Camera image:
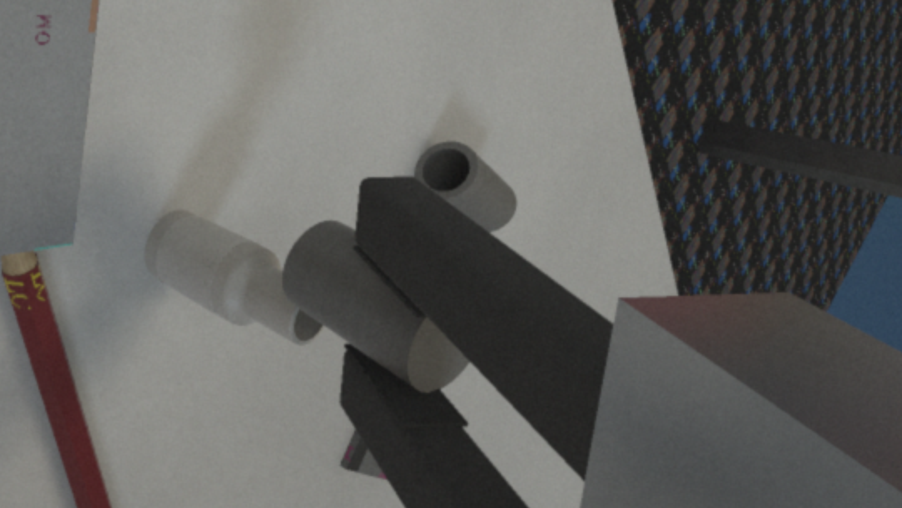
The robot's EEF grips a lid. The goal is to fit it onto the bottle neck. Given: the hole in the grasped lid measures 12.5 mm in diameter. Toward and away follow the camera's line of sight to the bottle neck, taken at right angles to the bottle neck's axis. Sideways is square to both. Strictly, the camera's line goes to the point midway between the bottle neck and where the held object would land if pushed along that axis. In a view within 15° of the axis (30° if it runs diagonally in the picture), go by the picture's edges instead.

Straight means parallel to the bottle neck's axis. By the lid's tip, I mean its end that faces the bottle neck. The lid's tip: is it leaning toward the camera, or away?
away
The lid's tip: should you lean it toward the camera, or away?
toward
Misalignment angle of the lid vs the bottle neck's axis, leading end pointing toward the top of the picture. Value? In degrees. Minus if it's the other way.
6
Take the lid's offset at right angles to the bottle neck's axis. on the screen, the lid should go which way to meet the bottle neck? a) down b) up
a
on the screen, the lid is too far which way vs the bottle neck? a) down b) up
b
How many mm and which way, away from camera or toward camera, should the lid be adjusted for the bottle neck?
7.0 mm away from the camera.
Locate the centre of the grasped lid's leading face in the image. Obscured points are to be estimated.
(317, 263)
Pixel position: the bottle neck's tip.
(310, 318)
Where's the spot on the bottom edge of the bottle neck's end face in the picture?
(298, 345)
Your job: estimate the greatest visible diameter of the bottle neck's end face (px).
60 px
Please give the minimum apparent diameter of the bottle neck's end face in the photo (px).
35 px
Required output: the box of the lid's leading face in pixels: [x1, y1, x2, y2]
[280, 219, 352, 306]
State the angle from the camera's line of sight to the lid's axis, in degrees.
53°
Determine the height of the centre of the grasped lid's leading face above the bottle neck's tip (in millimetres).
1.1 mm
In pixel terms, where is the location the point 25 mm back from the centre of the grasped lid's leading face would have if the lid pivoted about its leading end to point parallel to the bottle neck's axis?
(448, 323)
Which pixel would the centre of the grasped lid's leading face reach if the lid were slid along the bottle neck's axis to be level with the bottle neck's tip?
(312, 261)
